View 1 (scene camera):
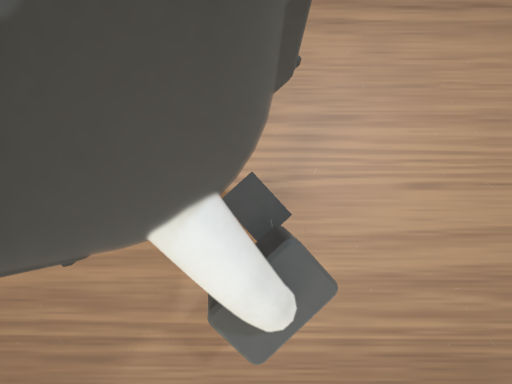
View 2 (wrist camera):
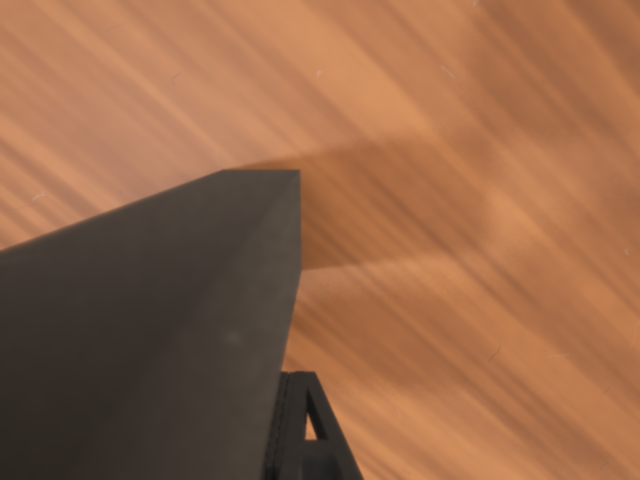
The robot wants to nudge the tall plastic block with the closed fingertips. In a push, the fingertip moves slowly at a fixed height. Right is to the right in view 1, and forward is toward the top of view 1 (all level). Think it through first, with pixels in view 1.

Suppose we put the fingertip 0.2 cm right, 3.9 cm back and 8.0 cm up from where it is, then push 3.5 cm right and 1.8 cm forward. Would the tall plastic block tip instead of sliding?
Center of mass: (256, 211)
Path: (191, 241) to (265, 201)
The push is 9.5 cm up, and the edge of the base is 1.1 cm past the center of mass.
Tipping takes table friction over about 0.1, and most tables have more.
Answer: Yes
